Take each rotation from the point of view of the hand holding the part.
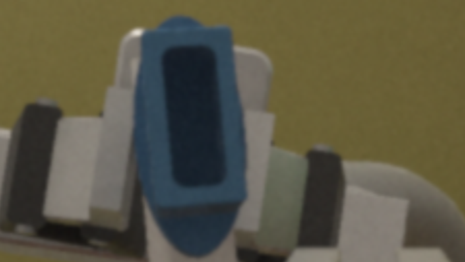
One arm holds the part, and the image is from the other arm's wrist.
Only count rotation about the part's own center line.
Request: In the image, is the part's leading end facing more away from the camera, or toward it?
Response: Toward
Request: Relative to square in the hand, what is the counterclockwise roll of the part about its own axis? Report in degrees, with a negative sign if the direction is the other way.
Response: -14
